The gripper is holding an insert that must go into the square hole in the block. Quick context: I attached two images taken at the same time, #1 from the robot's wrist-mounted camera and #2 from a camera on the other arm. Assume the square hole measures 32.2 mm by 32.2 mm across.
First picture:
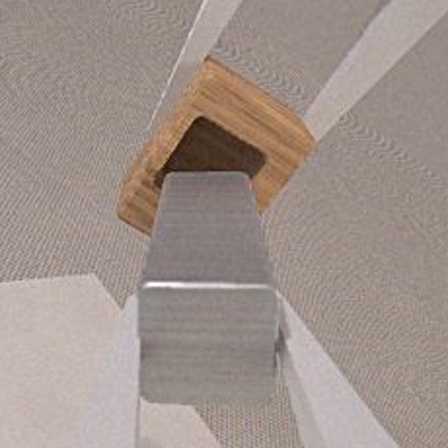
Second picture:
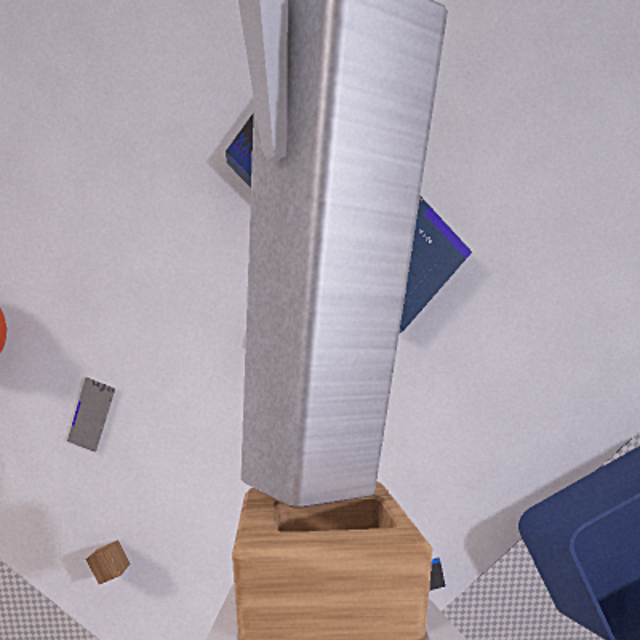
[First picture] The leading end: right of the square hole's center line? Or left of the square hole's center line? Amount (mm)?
Left, 4.1 mm
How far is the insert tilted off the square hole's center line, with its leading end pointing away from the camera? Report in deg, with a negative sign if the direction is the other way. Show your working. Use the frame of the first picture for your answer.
Leading end at [206, 212]
50 mm back along its center line: [206, 258]
If it were straight, that would be at [215, 271]
The difference has a component of 14.5 px towards the camera
At about 2.82 px/mm, that's 14.5 / 2.82 = 5.1 mm
Its tail end leans asin(5.1 / 50) = 6° that way, so its leading end points away from the camera
So: 6
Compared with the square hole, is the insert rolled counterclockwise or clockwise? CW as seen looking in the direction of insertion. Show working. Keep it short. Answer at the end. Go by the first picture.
Across its leading end, its midline runs from [166, 212] to [246, 212]
Matched to the square hole, that would run from [172, 191] to [239, 233]
So it's rolled about 33° counterclockwise
So: Counterclockwise
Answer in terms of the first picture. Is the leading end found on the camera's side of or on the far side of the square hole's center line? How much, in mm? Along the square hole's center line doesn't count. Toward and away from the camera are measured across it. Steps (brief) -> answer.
The first picture: leading end at [206, 212], square hole at [209, 171]
The second picture: leading end at [305, 487], square hole at [332, 511]
Let g be the gap along the axis, d the offset away from the first picture's camera, and s the offset to the right in the first picture
s ≈ -4.1 mm
In the first picture it looks 14.8 mm out along the axis: 0.33 g + 0.95 d + 0.02 s = 14.8
In the second picture it looks 7.6 mm out along the axis: 0.96 g + 0.19 d - 0.22 s = 7.6
Solving: g = 4.2 mm, d = 14.2 mm
So: Far side, 14.2 mm
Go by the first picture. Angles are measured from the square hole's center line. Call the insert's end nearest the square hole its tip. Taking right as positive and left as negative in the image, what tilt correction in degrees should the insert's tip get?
-2°
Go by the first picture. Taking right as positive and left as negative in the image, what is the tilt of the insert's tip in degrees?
2°
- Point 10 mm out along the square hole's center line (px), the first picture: [211, 180]
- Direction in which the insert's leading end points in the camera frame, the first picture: [0.13, -0.37, 0.92]
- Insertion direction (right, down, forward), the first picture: [0.06, -0.46, 0.89]
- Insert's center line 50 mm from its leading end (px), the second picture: [322, 310]
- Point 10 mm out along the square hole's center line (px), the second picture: [332, 478]
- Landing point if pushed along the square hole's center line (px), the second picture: [306, 501]
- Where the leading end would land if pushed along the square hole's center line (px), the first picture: [205, 208]
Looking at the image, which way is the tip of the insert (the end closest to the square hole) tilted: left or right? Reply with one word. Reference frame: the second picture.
left
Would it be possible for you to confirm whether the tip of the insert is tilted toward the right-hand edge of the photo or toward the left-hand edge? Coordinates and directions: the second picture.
It is tilted toward the left-hand edge.
